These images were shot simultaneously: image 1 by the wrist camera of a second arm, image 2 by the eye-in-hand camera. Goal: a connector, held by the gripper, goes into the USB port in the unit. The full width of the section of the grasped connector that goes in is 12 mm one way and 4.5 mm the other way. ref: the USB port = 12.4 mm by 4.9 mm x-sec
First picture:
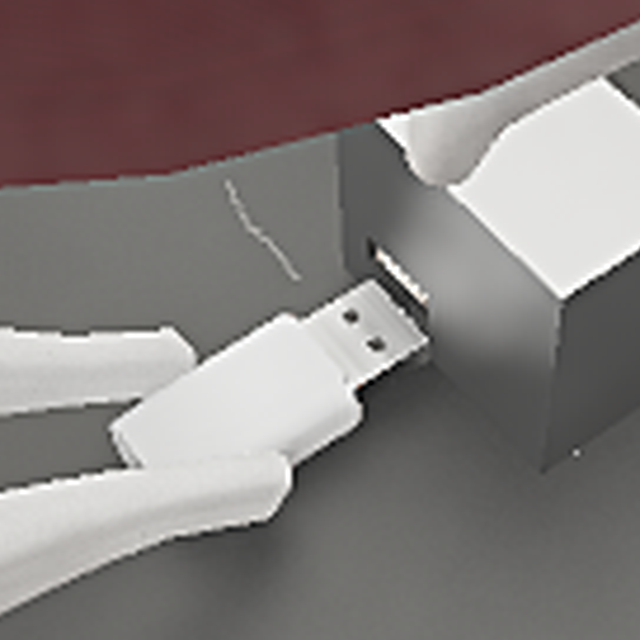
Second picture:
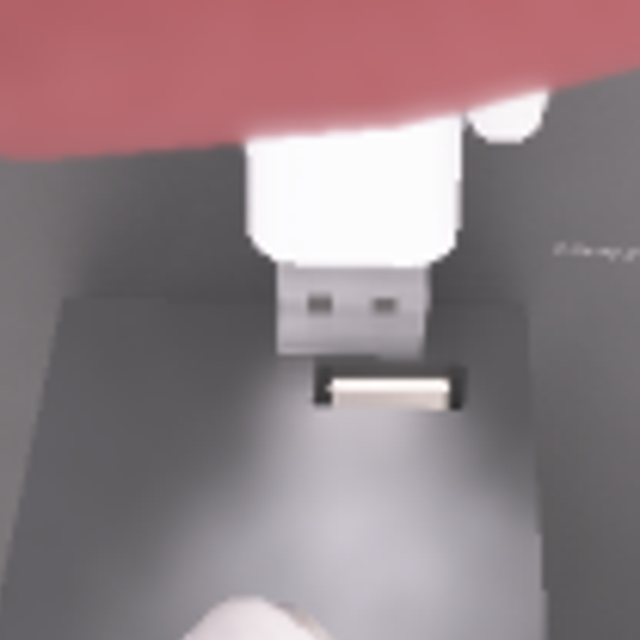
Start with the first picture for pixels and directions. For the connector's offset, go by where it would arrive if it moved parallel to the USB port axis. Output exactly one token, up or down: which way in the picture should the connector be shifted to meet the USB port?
up
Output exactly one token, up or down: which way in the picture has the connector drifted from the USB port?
down
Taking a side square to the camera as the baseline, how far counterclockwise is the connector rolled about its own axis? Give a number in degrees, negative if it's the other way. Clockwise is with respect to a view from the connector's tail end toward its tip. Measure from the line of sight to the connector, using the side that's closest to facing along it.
29
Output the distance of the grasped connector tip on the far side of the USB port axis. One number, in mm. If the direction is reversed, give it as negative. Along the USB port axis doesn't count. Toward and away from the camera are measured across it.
1.7
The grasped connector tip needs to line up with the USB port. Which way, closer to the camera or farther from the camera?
Closer
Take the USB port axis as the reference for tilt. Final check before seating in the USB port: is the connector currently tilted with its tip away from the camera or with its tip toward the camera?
It is tilted with its tip 2° toward the camera.
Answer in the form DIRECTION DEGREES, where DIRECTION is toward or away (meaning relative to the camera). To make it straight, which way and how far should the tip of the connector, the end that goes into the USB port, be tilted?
away 2
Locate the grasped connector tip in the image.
[401, 317]
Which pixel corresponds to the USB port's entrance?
[396, 277]
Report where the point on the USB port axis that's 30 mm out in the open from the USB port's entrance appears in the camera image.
[197, 402]
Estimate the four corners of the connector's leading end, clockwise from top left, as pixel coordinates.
[372, 276], [431, 340], [431, 360], [373, 297]
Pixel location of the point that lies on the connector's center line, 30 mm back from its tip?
[201, 443]
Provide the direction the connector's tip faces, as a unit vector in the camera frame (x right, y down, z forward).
[0.83, -0.49, 0.26]
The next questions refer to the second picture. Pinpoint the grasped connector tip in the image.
[352, 337]
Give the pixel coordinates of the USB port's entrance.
[389, 385]
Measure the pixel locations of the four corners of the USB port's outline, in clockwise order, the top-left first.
[314, 362], [464, 364], [465, 408], [311, 407]
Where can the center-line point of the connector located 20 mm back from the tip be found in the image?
[355, 145]
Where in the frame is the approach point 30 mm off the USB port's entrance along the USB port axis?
[391, 91]
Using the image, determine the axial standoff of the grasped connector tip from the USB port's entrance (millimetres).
1.7 mm
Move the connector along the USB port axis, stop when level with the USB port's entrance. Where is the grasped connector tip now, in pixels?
[352, 352]
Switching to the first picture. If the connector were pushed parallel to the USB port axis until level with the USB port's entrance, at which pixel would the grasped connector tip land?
[412, 311]
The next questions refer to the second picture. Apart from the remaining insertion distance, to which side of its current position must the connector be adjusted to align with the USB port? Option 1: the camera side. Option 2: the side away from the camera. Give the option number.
1
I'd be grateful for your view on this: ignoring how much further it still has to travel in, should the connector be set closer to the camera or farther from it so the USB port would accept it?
closer
